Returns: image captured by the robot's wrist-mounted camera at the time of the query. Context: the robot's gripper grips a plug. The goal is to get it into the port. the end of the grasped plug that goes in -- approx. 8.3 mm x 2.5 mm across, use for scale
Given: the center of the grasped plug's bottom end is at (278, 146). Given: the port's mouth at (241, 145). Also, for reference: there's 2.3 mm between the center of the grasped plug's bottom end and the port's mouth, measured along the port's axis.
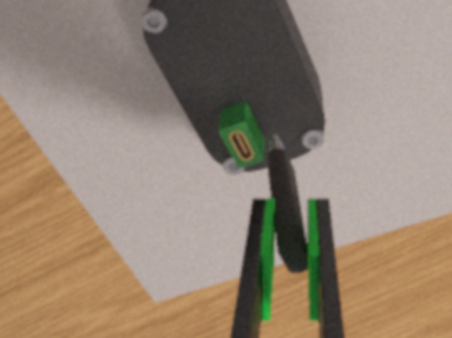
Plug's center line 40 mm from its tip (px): (293, 256)
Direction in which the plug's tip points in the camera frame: [-0.11, -0.65, 0.75]
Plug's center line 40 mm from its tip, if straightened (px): (279, 249)
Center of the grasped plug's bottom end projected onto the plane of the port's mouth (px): (278, 141)
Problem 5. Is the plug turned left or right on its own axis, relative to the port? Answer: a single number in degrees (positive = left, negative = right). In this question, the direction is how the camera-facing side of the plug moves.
-1
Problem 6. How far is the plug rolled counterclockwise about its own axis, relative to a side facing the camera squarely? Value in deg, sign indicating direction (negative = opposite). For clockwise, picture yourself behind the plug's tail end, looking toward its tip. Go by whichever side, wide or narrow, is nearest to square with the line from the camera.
+15
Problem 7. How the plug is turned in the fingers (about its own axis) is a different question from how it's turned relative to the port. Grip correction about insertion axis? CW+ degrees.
+20°
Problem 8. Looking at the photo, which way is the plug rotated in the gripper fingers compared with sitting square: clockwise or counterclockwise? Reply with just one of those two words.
counterclockwise
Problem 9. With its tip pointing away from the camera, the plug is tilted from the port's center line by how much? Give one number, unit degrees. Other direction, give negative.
-3
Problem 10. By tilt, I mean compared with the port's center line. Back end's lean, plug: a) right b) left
a
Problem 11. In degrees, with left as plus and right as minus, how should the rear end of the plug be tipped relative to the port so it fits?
+5°
